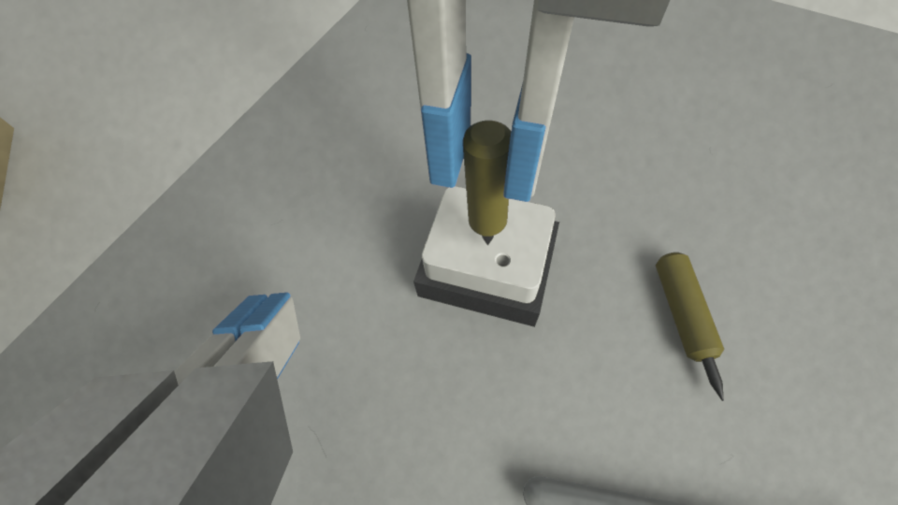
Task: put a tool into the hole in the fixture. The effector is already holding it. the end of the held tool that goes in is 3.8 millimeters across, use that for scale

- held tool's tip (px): (487, 244)
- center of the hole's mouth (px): (502, 259)
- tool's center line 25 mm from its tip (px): (487, 201)
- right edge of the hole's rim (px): (509, 260)
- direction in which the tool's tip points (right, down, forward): [0.07, 0.46, 0.88]
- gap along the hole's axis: 1.9 mm
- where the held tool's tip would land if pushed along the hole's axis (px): (487, 247)

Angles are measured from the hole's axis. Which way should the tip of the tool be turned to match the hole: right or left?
Left

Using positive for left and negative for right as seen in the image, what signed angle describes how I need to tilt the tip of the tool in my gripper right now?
2°

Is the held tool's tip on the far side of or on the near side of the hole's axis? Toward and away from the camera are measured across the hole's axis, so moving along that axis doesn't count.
far side

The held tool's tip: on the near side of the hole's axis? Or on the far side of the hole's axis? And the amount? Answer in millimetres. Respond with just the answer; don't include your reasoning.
4.0 mm to the far side
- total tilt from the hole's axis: 2 deg
